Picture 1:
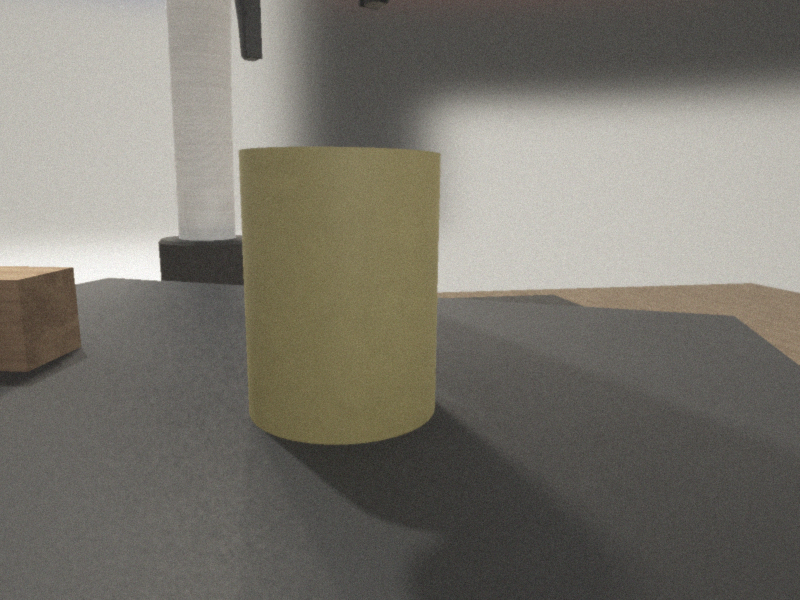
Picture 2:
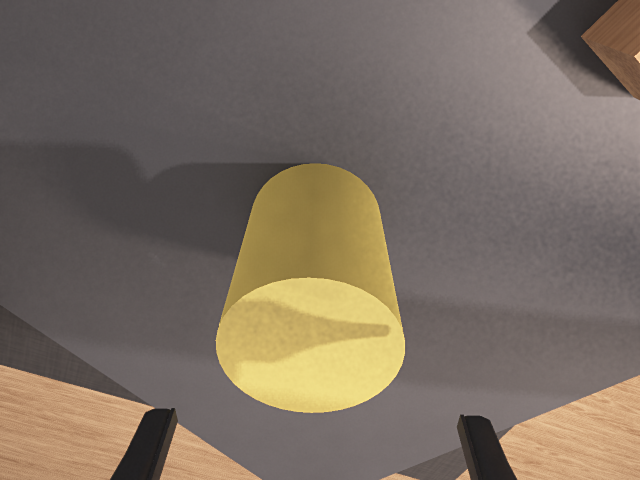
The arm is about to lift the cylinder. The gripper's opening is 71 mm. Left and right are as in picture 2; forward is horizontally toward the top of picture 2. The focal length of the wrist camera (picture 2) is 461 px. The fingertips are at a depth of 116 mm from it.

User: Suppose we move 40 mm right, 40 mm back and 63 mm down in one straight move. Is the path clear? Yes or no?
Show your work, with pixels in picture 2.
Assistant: Path of the gripper's tip: [317, 417] to [417, 346]
Height above the table: 114 mm to 51 mm
After 45 mm, a finger hits the cylinder at [274, 375].
Answer: No

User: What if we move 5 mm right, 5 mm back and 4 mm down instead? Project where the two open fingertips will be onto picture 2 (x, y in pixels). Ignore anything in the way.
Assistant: [204, 414] and [471, 420]

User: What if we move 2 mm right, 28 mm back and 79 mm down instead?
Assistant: [242, 296] and [407, 299]

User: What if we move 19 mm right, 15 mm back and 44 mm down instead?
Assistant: [271, 335] and [474, 340]

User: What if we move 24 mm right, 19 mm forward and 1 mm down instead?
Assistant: [268, 360] and [575, 367]

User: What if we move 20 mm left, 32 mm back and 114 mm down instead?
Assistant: [210, 258] and [353, 261]

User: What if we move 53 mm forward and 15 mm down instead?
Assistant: [154, 198] and [481, 205]
